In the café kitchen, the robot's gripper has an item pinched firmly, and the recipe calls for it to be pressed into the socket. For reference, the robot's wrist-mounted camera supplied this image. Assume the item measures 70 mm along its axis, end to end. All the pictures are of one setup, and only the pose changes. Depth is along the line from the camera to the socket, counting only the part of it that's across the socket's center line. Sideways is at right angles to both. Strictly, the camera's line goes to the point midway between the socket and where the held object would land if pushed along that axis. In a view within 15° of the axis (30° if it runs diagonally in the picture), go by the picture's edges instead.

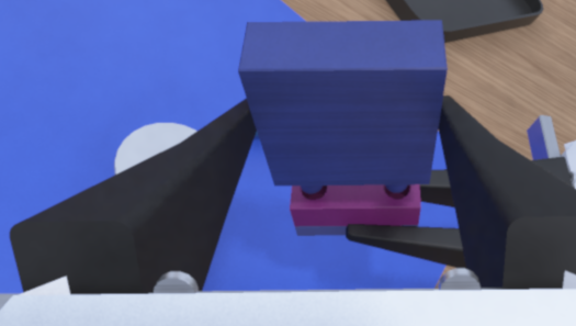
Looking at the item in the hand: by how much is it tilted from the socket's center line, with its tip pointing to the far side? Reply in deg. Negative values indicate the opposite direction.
0
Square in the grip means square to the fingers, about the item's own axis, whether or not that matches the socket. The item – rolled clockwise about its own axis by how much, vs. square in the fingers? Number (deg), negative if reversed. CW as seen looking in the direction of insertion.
0
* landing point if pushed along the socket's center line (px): (354, 186)
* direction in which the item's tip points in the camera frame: [0.00, 0.61, 0.79]
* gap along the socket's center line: 2.4 mm

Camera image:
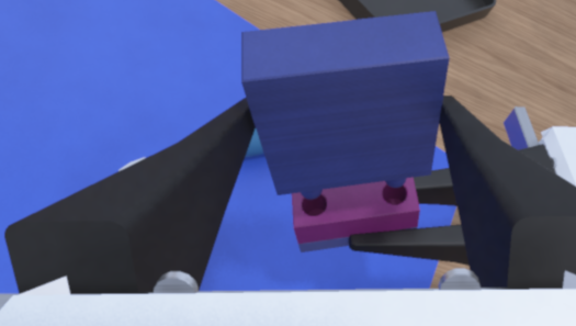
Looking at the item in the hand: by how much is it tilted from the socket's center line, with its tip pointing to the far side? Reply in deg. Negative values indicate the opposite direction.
0
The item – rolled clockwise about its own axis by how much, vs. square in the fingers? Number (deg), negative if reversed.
-8
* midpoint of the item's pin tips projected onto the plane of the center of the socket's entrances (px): (354, 196)
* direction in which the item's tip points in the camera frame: [0.00, 0.62, 0.79]
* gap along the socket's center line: 9.8 mm

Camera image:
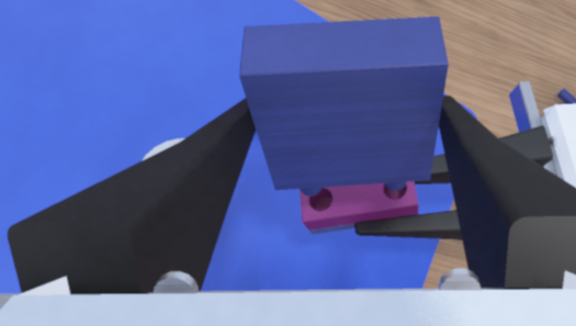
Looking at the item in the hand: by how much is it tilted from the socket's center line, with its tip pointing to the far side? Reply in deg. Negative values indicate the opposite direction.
-9
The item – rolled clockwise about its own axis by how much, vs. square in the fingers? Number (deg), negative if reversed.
-3
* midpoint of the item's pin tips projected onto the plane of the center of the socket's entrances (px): (360, 201)
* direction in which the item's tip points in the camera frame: [0.00, 0.62, 0.79]
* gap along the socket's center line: 23.4 mm

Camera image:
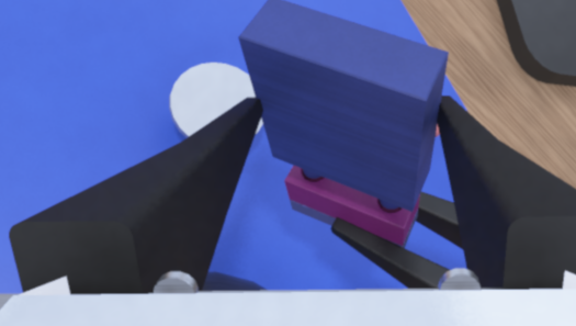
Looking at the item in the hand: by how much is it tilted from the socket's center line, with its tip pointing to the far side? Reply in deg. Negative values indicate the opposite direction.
0
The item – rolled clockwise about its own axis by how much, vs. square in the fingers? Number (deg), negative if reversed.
24
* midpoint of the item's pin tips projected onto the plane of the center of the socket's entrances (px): (352, 184)
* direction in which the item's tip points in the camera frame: [0.00, 0.62, 0.79]
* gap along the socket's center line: 0.2 mm

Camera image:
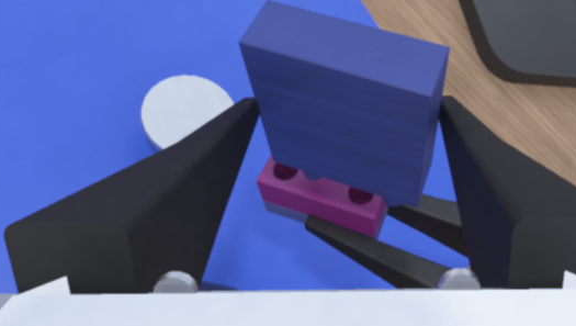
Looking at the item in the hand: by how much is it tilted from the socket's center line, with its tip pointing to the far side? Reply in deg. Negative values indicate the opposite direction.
2
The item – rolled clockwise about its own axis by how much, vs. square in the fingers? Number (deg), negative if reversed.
20
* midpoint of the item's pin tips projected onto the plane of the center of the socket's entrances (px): (354, 190)
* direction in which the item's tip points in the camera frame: [0.00, 0.62, 0.79]
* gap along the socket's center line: 4.7 mm

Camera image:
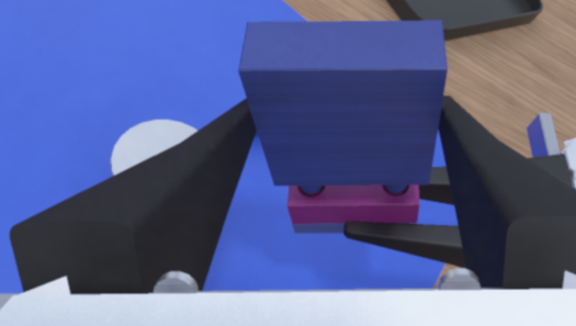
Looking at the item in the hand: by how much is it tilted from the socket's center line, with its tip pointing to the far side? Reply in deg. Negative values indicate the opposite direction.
0
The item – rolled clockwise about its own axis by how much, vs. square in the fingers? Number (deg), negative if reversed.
0
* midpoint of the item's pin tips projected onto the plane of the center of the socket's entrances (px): (353, 183)
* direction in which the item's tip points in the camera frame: [0.00, 0.62, 0.79]
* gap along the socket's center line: 0.1 mm

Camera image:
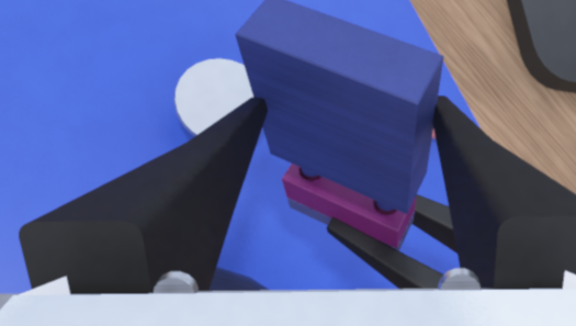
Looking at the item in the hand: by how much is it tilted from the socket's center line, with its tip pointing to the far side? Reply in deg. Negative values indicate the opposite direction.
0
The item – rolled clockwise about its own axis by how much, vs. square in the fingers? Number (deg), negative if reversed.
26
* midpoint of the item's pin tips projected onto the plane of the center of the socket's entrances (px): (349, 185)
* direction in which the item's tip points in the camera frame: [0.00, 0.61, 0.79]
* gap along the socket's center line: 1.0 mm

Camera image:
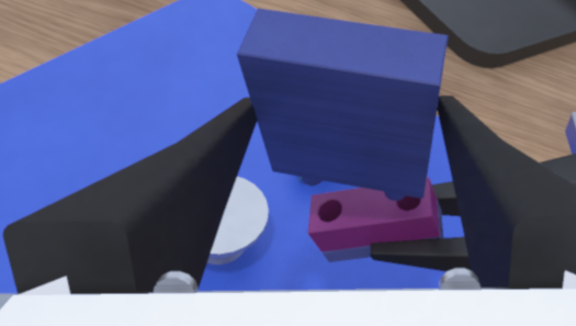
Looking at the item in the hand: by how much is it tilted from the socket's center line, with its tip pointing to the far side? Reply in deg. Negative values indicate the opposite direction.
12
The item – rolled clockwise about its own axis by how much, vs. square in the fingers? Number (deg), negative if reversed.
12
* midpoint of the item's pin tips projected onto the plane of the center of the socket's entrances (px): (362, 200)
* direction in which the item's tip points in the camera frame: [0.00, 0.62, 0.79]
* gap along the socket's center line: 10.6 mm
